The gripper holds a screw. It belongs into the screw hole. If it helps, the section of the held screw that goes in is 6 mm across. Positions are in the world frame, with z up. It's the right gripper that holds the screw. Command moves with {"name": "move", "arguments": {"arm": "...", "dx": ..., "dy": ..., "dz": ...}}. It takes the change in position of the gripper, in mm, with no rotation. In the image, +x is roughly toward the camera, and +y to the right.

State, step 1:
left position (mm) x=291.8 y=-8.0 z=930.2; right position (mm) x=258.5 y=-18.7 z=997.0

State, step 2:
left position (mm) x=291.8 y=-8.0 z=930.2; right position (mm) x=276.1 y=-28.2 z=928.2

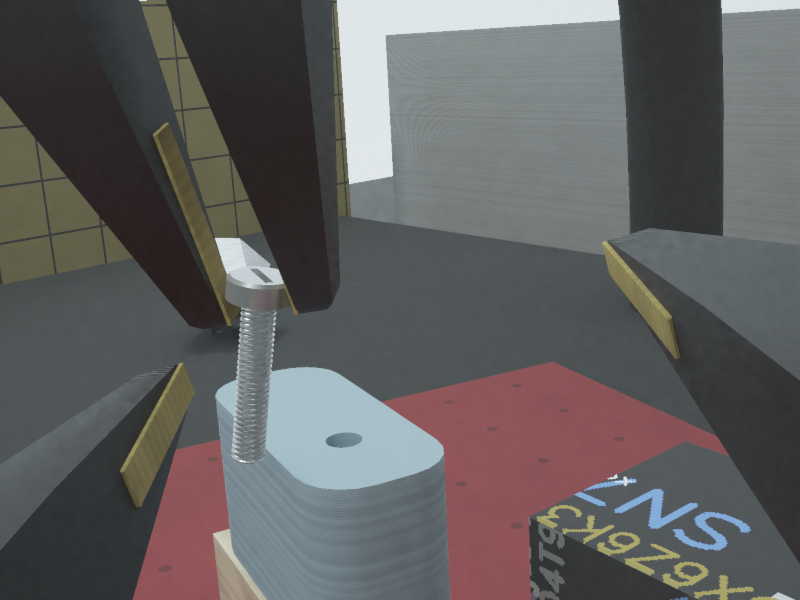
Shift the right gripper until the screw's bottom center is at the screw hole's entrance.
{"name": "move", "arguments": {"arm": "right", "dx": -5.3, "dy": 17.0, "dz": -0.6}}
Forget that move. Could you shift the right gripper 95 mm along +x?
{"name": "move", "arguments": {"arm": "right", "dx": 95.0, "dy": 0.0, "dz": 0.0}}
